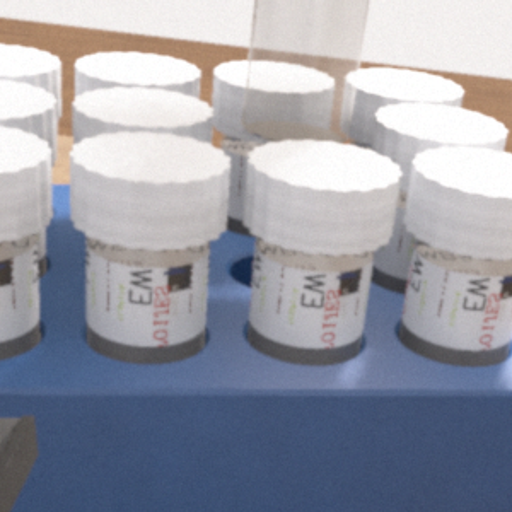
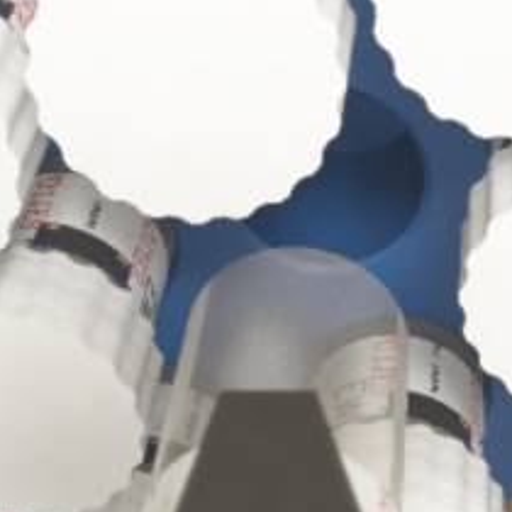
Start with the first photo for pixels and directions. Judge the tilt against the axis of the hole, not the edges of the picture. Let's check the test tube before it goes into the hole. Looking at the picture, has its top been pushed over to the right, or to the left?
Right
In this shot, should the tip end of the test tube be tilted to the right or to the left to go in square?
It should be tilted to the right.
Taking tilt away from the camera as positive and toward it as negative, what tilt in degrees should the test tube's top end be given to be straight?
-2°
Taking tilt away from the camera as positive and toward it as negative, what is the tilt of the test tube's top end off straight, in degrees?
+2°
